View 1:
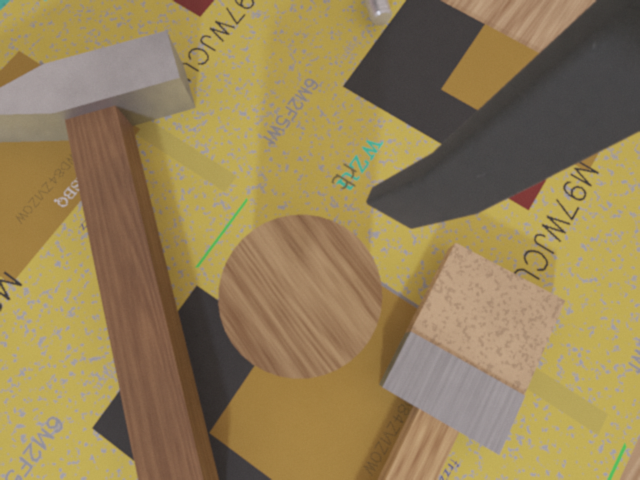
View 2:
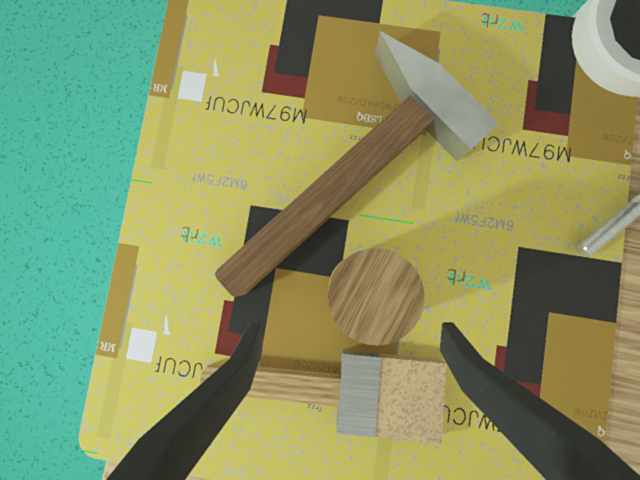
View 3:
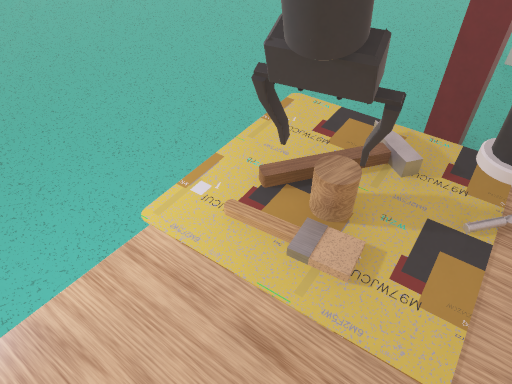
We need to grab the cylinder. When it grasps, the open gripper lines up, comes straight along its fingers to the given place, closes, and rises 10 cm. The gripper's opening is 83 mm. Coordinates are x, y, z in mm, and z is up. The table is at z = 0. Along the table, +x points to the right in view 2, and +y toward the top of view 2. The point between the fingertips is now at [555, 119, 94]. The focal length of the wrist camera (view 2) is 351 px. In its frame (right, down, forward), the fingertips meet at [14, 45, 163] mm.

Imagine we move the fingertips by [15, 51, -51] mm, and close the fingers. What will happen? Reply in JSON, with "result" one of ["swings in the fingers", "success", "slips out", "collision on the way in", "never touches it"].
{"result": "slips out"}

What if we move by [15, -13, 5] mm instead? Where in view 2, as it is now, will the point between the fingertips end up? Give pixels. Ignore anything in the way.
[385, 368]

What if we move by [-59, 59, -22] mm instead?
[238, 217]

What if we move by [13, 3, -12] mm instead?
[375, 326]

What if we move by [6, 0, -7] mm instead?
[362, 334]

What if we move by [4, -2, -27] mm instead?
[355, 331]

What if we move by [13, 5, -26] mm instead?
[372, 319]

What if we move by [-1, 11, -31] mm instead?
[345, 307]
